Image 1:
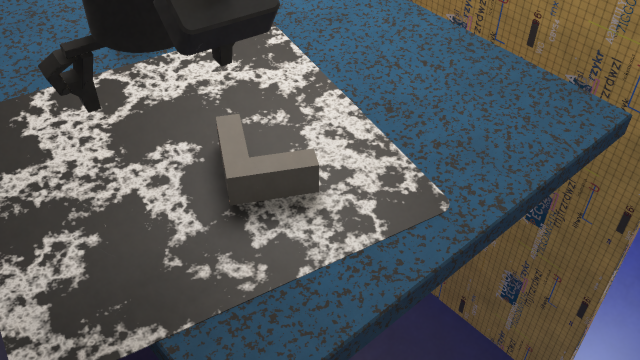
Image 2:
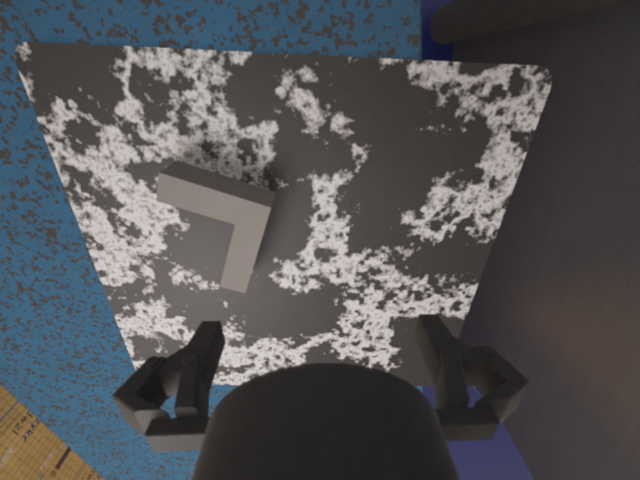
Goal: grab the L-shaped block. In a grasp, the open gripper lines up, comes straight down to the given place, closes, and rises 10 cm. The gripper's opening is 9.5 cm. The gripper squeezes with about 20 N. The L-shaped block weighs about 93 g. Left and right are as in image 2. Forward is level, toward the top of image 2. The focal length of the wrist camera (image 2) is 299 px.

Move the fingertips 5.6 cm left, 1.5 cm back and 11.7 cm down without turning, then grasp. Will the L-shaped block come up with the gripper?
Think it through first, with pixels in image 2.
Open fingertips: (196, 242) and (307, 239)
Their height above the table: 1.3 cm
Way in: clear.
The fingers overlap it by 2.0 cm from their tips.
Width at the pads: 2.7 cm
Once gripped, the pads press on it head-on.
Weight: about 93 g
Center of mass: (231, 221), 2.2 cm horizontally from the middle of where it's gripped
The pads can hold that.
Answer: Yes
